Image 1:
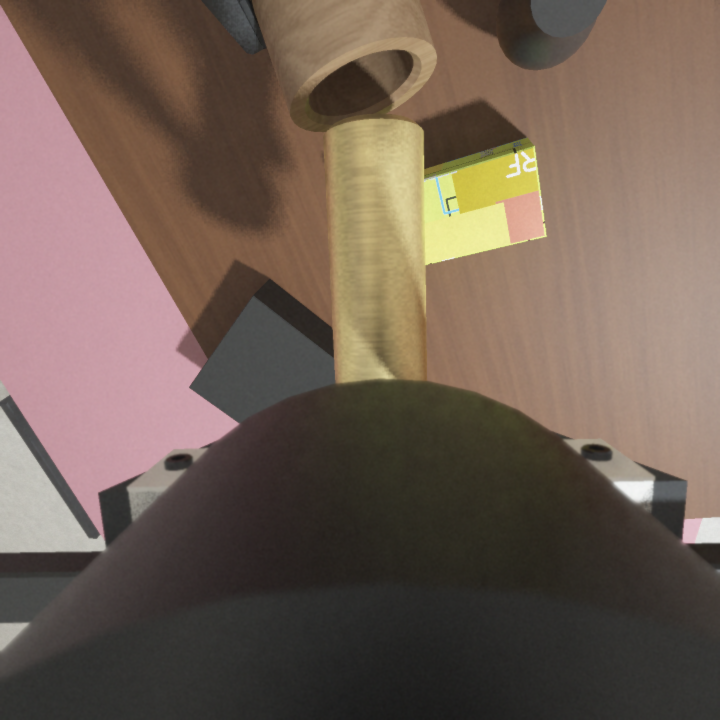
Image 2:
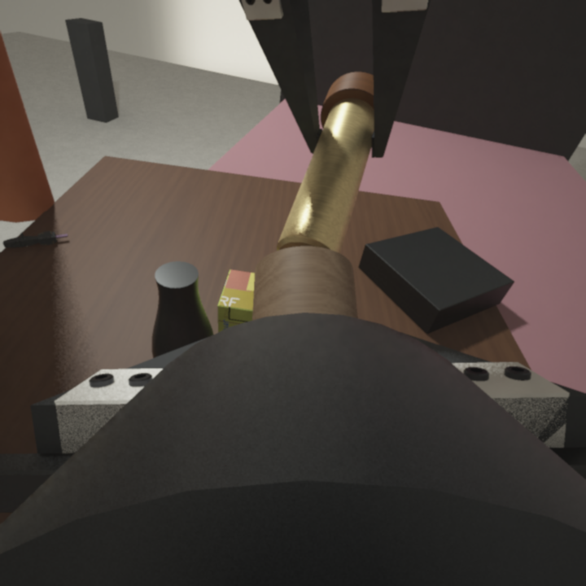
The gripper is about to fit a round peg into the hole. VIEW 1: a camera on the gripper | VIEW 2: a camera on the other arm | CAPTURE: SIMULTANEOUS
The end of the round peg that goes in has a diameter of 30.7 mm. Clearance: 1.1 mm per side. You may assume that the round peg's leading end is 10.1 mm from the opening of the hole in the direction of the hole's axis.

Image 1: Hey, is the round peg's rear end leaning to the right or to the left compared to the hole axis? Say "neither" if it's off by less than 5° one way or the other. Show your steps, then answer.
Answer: Tip at [372, 129]
50 mm back along its center line: [378, 294]
If it were straight, that would be at [424, 285]
The difference has a component of 46.7 px to the left
At about 3.15 px/mm, that's 46.7 / 3.15 = 14.8 mm
Its rear end leans asin(14.8 / 50) = 17° that way, so its tip points to the right
=> left

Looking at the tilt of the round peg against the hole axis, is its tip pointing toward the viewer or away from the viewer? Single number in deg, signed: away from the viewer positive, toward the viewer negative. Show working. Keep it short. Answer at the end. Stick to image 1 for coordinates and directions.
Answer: If it were straight, the round peg would be seen about 70° from end-on
It's seen about 73° from end-on
Its rear end leans 73 - 70 = 3° away from the viewer, so its tip points toward the viewer
=> -3

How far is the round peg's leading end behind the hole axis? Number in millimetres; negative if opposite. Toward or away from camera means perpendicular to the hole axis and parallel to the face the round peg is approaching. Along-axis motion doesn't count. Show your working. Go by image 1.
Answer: Image 1: tip at [372, 129], hole at [363, 91]
Image 2: tip at [305, 259], hole at [303, 274]
Let g be the gap along the axis, d the offset away from image 1's camera, and s the offset to the right in image 1
s ≈ -0.8 mm
In image 1 it looks 10.5 mm out along the axis: 0.91 g + 0.41 d = 10.5
In image 2 it looks 7.2 mm out along the axis: 0.86 g - 0.51 d - 0.02 s = 7.2
Solving: g = 10.2 mm, d = 3.1 mm
=> 3.1
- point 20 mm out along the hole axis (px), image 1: [384, 157]
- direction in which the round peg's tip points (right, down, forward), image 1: [-0.04, -0.99, -0.17]
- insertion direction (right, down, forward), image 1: [-0.33, -0.94, -0.08]
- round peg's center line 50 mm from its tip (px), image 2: [330, 186]
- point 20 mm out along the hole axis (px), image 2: [303, 239]
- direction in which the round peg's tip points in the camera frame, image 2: [-0.29, 0.84, -0.45]
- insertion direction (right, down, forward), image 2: [0.01, 0.89, -0.46]
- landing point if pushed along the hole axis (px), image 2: [305, 277]
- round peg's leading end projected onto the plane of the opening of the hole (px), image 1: [362, 96]
